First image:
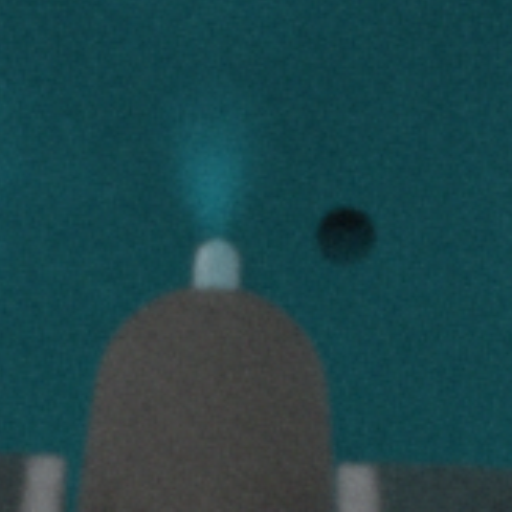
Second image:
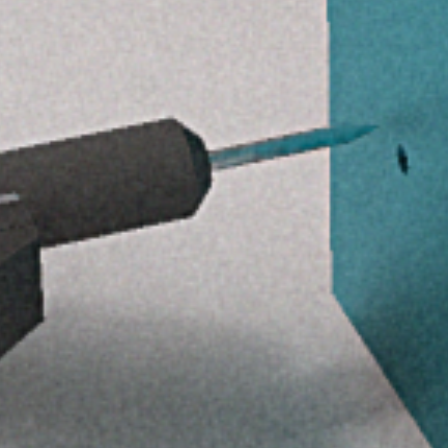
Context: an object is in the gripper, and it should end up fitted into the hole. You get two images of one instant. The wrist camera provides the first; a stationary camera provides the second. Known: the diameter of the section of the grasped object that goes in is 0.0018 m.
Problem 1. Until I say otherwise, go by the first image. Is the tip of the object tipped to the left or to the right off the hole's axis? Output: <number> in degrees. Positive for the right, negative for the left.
0.7
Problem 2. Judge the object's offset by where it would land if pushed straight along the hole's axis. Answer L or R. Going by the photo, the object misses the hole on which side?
L
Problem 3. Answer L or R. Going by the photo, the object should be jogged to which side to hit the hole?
R
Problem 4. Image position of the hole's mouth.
[345, 236]
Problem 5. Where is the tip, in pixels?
[217, 241]
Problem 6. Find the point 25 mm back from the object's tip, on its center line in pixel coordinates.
[207, 483]
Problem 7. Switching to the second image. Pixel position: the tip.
[377, 126]
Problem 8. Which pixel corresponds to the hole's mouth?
[402, 159]
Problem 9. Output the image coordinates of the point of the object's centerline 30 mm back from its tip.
[44, 195]
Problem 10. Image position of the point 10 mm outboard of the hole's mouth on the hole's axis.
[293, 183]
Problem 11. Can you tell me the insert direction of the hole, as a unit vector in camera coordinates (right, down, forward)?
[0.93, -0.21, 0.30]
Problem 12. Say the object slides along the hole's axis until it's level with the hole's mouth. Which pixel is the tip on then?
[378, 126]
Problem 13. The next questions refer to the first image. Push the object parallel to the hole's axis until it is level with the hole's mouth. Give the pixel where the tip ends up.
[217, 240]
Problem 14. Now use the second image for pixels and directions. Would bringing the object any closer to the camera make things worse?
No
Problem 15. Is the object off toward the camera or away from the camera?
away from the camera
